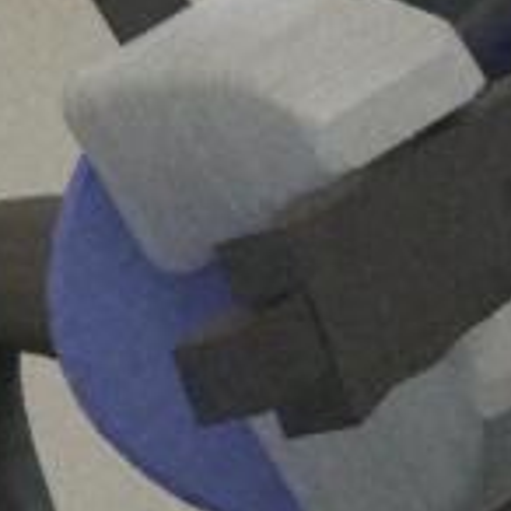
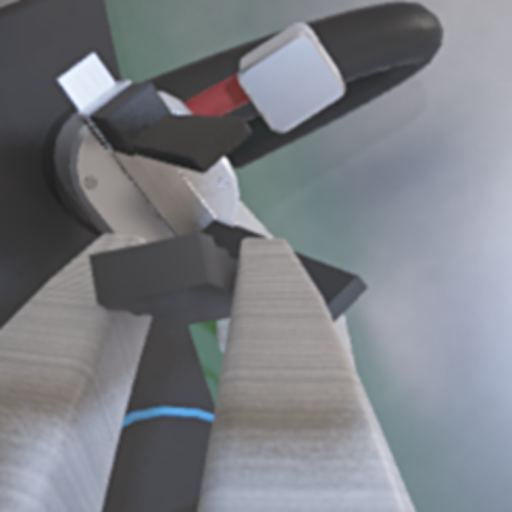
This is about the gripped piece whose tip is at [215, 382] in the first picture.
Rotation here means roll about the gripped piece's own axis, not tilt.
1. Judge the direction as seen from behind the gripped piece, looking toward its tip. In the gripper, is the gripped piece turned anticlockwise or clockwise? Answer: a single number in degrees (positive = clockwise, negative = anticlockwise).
-13
